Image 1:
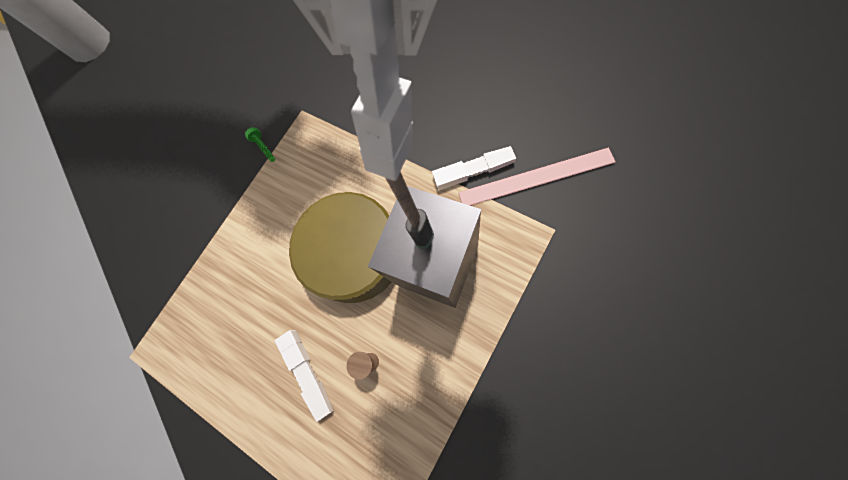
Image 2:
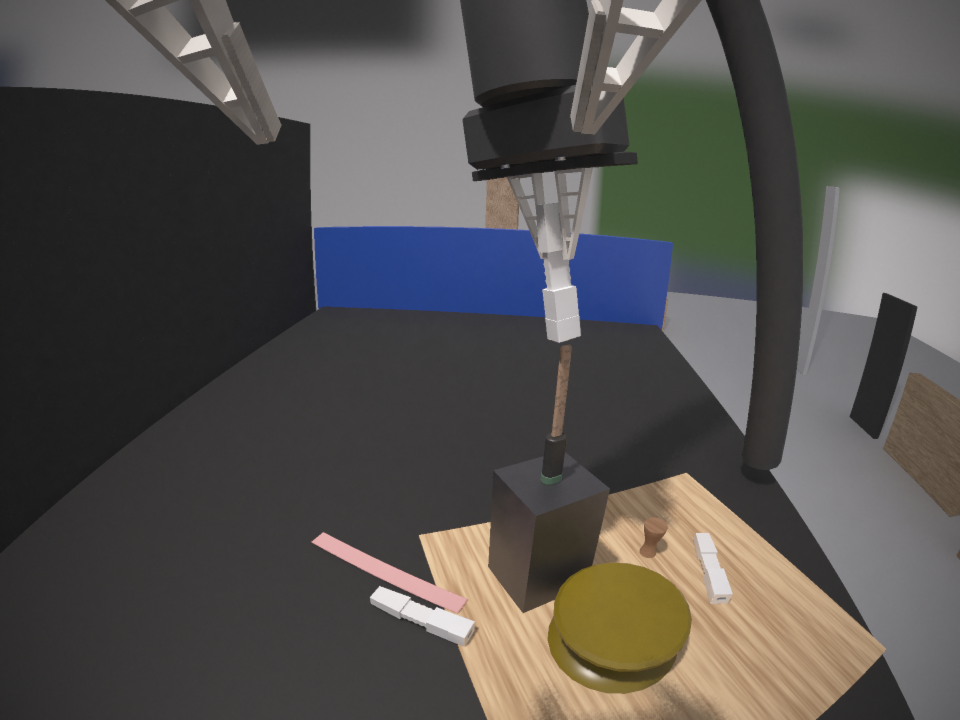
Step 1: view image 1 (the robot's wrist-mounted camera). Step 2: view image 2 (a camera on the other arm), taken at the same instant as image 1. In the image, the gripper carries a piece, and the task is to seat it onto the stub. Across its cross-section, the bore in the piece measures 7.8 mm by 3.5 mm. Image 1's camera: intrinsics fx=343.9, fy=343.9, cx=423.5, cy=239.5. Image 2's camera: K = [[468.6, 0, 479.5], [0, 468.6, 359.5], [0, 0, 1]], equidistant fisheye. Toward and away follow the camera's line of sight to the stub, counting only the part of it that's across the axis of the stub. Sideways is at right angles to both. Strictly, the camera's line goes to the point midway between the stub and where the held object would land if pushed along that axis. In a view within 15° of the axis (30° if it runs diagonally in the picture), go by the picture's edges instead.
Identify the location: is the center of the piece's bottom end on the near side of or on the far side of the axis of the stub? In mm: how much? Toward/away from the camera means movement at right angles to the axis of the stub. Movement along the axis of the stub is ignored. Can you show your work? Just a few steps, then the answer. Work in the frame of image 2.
Image 2: lower end at (564, 337), stub at (566, 345)
Image 1: lower end at (389, 157), stub at (390, 169)
Let g be the gap along the axis, d the offset away from image 2's camera, and s the offset to the right in image 2
s ≈ -1.5 mm
In image 2 it looks 4.3 mm out along the axis: 0.95 g + 0.32 d = 4.3
In image 1 it looks 3.7 mm out along the axis: 0.49 g - 0.87 d - 0.07 s = 3.7
Solving: g = 5.0 mm, d = -1.3 mm
Final answer: near side, 1.3 mm

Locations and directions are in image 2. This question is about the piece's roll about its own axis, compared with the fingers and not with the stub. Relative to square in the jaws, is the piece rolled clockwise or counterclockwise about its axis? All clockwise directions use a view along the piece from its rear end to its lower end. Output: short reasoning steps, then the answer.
Across its lower end, its midline runs from (552, 341) to (575, 334)
Square in the fingers, that would run from (556, 341) to (571, 333)
So it's rolled about 20° clockwise
Final answer: clockwise

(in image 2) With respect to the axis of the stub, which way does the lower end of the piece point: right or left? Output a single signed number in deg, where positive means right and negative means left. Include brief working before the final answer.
Lower end at (564, 337)
50 mm back along its center line: (554, 247)
If it were straight, that would be at (571, 247)
The difference has a component of 16.7 px left
At about 1.89 px/mm, that's 16.7 / 1.89 = 8.8 mm
Its rear end leans asin(8.8 / 50) = 10° that way, so its lower end points right
Final answer: 10

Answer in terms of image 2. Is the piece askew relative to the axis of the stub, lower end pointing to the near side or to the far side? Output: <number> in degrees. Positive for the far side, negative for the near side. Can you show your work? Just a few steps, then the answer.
If it were straight, the piece would be seen about 72° from end-on
It's seen about 73° from end-on
Its rear end leans 73 - 72 = 1° to the far side, so its lower end points to the near side
Final answer: -1

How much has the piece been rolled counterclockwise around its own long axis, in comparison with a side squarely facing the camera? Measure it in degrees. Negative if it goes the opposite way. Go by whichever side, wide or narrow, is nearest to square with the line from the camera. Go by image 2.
36

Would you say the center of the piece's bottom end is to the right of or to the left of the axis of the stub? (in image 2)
left

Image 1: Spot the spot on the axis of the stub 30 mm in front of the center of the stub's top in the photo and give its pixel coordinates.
(365, 118)

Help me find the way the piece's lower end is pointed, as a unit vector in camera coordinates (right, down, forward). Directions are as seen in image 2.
[0.14, 0.94, 0.32]

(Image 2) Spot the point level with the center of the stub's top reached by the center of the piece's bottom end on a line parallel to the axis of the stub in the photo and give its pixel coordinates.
(563, 346)

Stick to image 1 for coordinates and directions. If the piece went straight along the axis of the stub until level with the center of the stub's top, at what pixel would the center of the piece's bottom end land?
(392, 164)

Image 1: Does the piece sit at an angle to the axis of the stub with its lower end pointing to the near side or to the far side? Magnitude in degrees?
near side, 1 deg

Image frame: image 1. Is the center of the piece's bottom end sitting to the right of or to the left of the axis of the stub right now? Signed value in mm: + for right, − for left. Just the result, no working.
1.4
